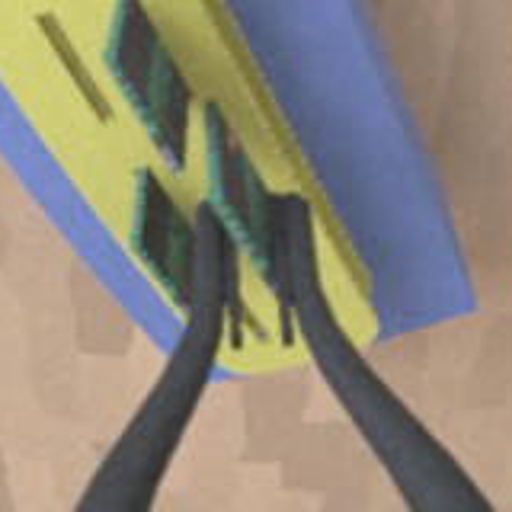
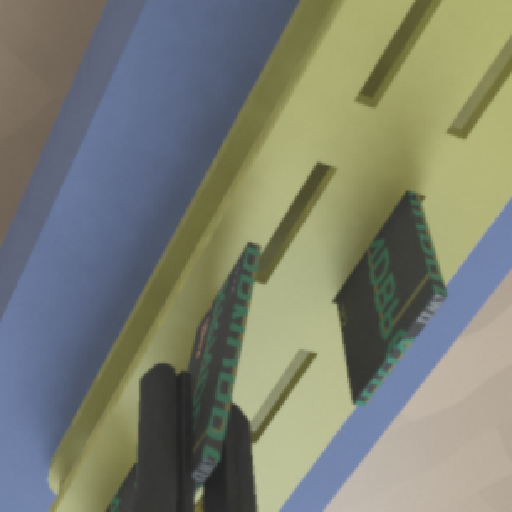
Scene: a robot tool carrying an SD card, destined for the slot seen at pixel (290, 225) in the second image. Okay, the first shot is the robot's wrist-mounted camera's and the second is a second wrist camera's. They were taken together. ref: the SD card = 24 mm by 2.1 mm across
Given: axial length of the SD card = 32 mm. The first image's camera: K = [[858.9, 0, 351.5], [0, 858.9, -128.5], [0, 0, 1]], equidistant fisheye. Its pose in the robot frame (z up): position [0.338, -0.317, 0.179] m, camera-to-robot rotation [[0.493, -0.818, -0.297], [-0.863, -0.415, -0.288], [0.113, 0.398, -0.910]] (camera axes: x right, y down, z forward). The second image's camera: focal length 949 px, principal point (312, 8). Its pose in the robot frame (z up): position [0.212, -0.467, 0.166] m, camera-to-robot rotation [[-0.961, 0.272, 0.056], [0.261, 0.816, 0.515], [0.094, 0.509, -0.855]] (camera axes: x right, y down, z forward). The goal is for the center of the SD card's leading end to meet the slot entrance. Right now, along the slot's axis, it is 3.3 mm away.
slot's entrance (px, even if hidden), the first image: (240, 190)
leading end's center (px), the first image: (239, 152)
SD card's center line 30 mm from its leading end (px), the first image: (252, 248)
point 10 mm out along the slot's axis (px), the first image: (241, 228)
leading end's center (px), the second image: (228, 287)
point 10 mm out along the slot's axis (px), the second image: (295, 275)
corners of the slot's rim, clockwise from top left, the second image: (317, 161), (338, 168), (265, 284), (245, 279)
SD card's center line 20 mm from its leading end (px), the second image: (200, 411)
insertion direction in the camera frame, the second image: [-0.09, -0.51, 0.86]
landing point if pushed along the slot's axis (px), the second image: (228, 271)
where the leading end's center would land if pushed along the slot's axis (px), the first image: (239, 140)
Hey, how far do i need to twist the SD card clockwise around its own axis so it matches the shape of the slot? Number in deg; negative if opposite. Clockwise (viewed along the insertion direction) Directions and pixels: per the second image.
4
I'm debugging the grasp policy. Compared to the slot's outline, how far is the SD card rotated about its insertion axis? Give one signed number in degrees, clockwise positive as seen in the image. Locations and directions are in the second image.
-4°
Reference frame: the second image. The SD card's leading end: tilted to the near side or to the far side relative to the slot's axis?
near side
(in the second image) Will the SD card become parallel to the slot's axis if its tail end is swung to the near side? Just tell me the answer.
yes
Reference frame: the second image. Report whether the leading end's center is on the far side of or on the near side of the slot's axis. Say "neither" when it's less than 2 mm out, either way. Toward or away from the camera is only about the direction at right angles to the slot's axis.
far side
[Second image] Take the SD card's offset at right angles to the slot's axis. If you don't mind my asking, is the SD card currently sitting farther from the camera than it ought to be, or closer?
farther
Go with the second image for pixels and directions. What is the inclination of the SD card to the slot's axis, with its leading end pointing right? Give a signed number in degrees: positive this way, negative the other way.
12
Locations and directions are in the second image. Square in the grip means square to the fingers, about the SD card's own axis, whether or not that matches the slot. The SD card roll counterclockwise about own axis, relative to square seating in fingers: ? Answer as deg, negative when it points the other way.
25
